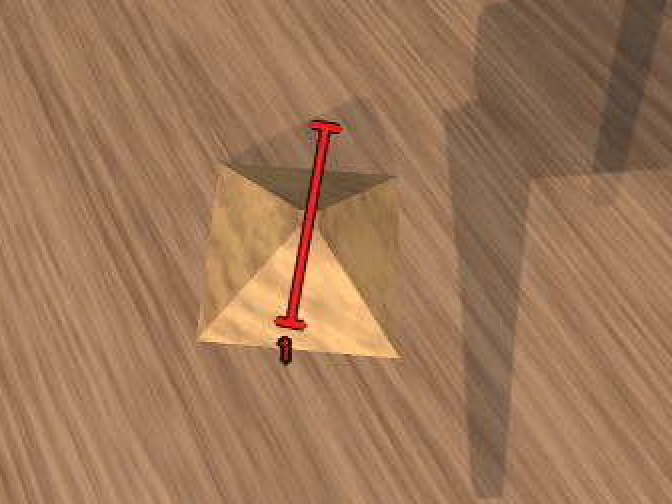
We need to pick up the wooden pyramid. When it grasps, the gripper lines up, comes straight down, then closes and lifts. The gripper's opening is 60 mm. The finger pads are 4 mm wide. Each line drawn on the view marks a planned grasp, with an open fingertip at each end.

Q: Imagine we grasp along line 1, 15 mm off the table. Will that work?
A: No.
